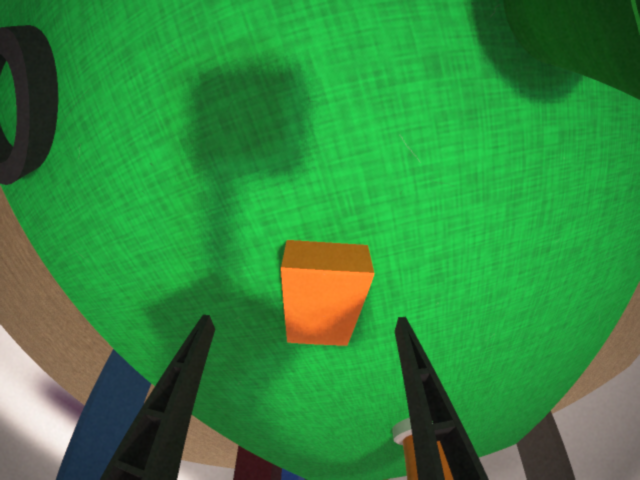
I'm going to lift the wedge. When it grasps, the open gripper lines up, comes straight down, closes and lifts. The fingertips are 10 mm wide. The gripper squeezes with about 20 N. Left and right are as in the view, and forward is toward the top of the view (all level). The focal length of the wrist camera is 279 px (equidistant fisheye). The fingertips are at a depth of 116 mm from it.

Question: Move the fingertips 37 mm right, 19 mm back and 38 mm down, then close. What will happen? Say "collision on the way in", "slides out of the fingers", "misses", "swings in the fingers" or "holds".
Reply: collision on the way in

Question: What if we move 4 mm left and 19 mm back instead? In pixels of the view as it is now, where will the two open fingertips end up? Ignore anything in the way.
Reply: [216, 346] and [381, 349]

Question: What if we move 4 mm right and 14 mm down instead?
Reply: [228, 301] and [399, 301]

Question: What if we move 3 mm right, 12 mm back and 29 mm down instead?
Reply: [238, 298] and [388, 299]

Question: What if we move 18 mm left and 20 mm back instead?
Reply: [191, 343] and [352, 351]

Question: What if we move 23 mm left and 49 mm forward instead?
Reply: [132, 230] and [350, 226]

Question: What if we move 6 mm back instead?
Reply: [216, 331] and [393, 333]

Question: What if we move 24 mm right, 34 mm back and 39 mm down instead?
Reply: [280, 313] and [411, 311]
